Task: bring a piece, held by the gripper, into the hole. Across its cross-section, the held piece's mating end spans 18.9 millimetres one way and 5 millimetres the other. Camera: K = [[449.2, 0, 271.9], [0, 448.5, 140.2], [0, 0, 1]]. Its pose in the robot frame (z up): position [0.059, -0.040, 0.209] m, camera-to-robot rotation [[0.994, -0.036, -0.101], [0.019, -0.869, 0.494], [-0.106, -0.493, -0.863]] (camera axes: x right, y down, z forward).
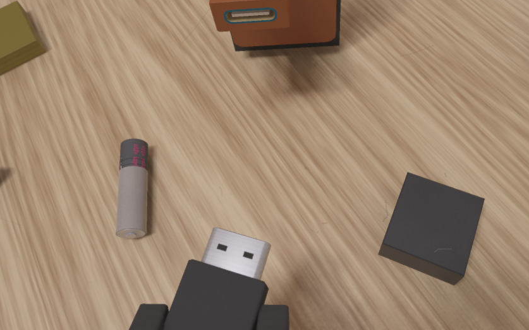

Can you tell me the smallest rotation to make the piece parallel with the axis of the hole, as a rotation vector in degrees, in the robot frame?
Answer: [-3, 0, 17]
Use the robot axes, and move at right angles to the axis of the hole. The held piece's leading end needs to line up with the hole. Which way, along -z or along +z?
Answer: +z
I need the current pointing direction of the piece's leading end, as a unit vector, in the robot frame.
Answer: [0.28, 0.96, 0.05]
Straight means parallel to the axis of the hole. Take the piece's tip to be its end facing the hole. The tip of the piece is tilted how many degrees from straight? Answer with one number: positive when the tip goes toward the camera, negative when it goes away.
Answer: +6°
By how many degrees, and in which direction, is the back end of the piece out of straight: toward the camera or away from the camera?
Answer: 6°, away from the camera
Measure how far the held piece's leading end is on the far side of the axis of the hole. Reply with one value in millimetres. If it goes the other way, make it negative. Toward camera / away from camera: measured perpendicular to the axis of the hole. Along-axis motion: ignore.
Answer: 2.7
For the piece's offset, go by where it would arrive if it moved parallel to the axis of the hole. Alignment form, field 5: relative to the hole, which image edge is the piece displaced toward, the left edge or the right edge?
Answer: Right edge
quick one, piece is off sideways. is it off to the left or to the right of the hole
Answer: to the right
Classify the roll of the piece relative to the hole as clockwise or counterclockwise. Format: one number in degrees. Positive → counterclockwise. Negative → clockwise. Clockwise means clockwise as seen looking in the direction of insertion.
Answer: -2
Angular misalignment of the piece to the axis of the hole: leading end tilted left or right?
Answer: Right
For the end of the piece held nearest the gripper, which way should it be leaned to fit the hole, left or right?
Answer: right
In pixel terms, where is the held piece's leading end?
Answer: (242, 236)
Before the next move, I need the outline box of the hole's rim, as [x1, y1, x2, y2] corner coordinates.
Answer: [226, 9, 274, 22]
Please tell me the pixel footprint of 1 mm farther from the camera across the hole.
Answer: 1.8
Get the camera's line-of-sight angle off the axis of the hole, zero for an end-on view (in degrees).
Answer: 45°
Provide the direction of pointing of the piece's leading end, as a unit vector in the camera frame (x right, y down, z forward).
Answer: [0.30, -0.87, 0.40]
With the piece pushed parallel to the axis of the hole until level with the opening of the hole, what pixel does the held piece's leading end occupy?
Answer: (253, 20)
